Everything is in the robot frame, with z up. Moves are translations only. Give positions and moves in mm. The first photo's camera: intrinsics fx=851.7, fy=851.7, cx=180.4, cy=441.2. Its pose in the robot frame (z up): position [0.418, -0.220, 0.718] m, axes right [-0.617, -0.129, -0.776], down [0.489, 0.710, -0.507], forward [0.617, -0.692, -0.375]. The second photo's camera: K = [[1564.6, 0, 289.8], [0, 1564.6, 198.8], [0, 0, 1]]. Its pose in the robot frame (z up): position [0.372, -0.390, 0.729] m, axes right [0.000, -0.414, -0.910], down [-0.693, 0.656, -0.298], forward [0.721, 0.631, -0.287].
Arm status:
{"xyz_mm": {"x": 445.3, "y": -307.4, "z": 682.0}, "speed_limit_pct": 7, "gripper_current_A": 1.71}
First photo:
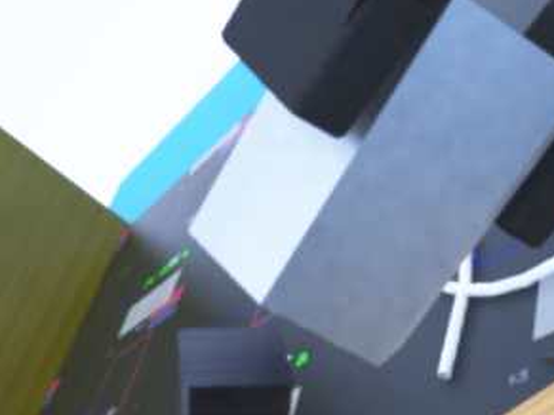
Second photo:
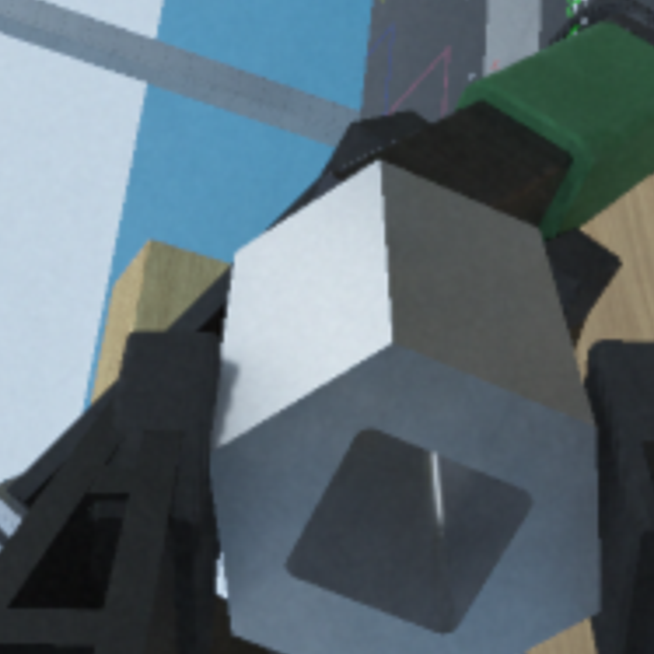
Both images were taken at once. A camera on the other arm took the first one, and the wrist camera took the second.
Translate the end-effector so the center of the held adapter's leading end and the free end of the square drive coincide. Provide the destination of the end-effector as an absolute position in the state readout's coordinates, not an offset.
{"x": 454.8, "y": -303.3, "z": 683.2}
